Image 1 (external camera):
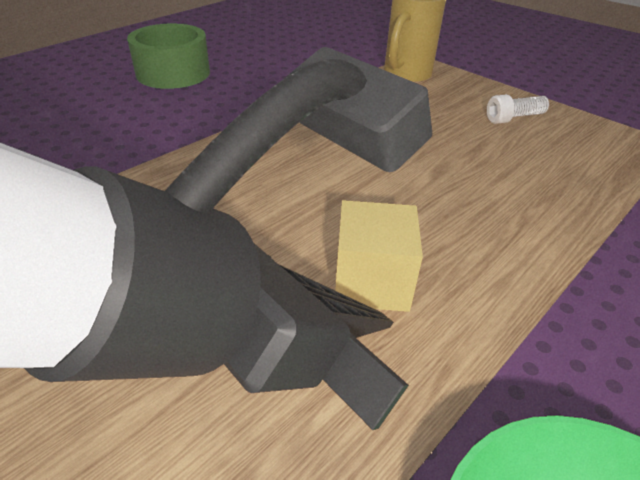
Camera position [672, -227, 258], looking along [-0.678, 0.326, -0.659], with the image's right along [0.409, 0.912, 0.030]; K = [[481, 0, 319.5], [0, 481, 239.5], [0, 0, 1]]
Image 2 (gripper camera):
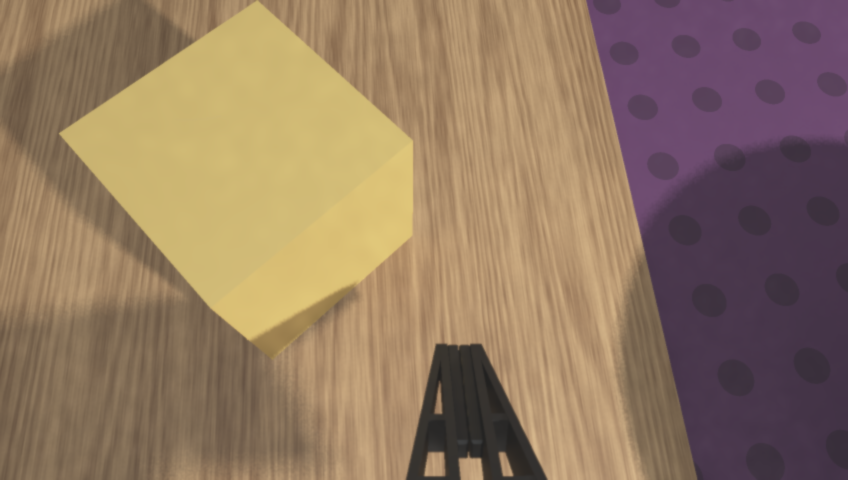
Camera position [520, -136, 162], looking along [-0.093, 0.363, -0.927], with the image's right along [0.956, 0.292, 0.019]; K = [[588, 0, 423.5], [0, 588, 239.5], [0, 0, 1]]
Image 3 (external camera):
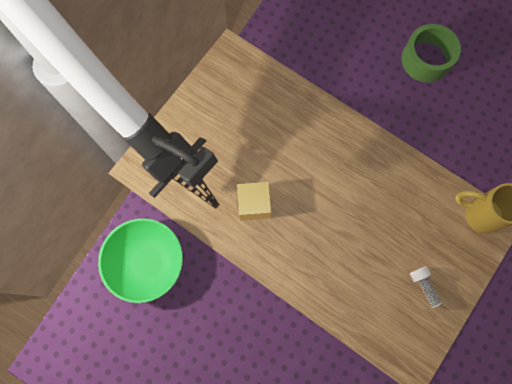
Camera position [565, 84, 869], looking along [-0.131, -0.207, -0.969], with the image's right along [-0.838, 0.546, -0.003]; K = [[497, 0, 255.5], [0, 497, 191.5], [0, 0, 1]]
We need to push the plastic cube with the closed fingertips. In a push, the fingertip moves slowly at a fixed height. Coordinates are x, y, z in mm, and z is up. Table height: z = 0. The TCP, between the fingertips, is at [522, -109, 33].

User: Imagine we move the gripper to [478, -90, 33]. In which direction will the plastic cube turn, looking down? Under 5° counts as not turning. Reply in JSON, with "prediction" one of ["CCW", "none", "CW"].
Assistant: {"prediction": "none"}

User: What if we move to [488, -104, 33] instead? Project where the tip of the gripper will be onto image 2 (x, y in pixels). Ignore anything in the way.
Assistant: [323, 287]
